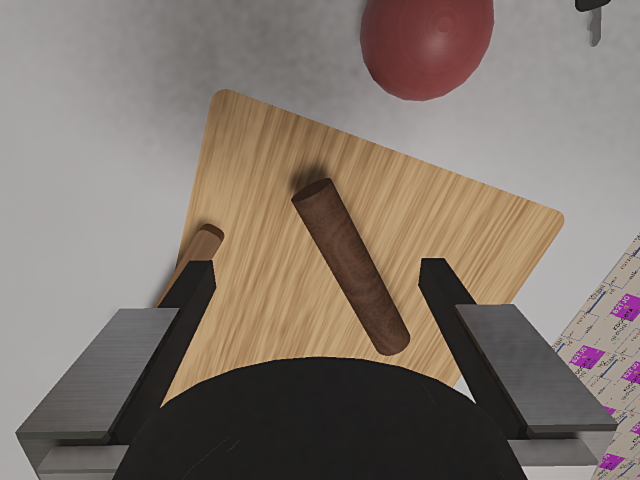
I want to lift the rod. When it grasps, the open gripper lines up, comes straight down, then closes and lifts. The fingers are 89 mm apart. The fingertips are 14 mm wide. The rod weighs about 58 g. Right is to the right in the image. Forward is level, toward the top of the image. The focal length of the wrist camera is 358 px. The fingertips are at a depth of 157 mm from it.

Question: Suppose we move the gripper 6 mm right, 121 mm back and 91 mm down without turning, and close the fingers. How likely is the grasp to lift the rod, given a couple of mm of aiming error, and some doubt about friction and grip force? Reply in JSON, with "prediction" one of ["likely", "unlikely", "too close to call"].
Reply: {"prediction": "unlikely"}
